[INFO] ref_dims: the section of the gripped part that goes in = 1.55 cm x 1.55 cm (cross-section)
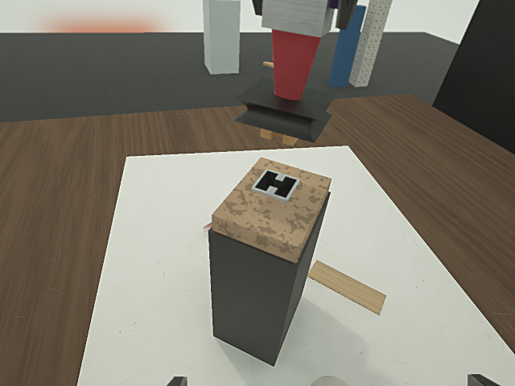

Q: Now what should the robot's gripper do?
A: It's lined up and straight, so slide it straight in.

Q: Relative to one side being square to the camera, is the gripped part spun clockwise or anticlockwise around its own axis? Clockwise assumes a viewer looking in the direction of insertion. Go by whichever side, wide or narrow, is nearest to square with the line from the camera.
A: Clockwise

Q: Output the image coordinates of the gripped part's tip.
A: (282, 134)

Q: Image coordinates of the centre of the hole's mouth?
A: (276, 183)

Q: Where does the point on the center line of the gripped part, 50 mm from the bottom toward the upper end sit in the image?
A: (299, 7)

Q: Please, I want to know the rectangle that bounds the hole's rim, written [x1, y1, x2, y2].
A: [255, 171, 296, 196]

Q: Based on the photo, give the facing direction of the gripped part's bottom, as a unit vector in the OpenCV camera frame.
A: [-0.07, 0.77, 0.63]

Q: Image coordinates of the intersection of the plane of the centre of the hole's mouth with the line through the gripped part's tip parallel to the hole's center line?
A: (275, 183)

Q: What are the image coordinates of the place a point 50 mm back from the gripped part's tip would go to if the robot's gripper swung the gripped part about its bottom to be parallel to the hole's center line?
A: (299, 7)
